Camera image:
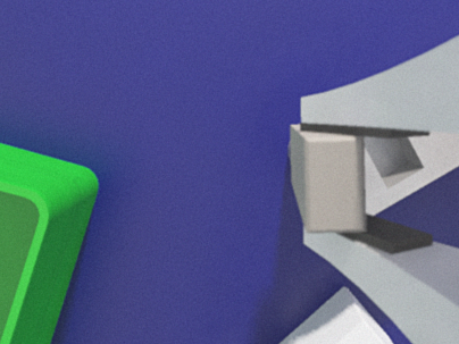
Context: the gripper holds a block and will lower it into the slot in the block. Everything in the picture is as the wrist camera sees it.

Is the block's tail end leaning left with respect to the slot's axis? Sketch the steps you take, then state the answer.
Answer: Leading end at [308, 152]
50 mm back along its center line: [329, 177]
If it were straight, that would be at [342, 180]
The difference has a component of 13.1 px left
At about 4.79 px/mm, that's 13.1 / 4.79 = 2.7 mm
Its tail end leans asin(2.7 / 50) = 3° that way, so its leading end points right
Final answer: yes
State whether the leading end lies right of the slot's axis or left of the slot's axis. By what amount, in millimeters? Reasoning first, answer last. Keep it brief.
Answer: Leading end at [308, 152], slot at [391, 150]
Gap along the axis ≈ 2.8 mm
Pushed straight in, it lands at [307, 151]
Its miss has a component of 83.9 px left
Scale that way ≈ 3.03 px/mm
Offset = 83.9 / 3.03 = 27.7 mm
Final answer: left, 27.7 mm
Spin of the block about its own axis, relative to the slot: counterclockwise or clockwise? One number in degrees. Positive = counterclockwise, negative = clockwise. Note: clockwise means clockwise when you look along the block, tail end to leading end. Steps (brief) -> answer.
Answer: Across its leading end, its midline runs from [293, 152] to [324, 152]
Matched to the slot, that would run from [294, 160] to [322, 144]
So it's rolled about 27° clockwise
Final answer: -27
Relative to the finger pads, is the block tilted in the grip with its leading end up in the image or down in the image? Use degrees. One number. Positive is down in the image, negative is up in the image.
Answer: 0
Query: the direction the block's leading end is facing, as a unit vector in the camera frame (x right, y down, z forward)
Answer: [-0.03, 0.02, 1.00]
